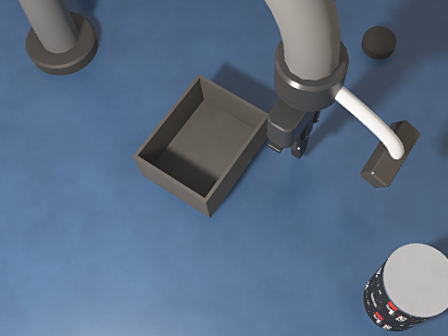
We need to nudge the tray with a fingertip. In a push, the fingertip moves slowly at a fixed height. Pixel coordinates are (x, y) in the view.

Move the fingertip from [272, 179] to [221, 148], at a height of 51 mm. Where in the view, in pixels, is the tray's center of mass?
[205, 147]

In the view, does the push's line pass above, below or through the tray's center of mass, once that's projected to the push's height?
Through it

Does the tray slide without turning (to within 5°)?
Yes
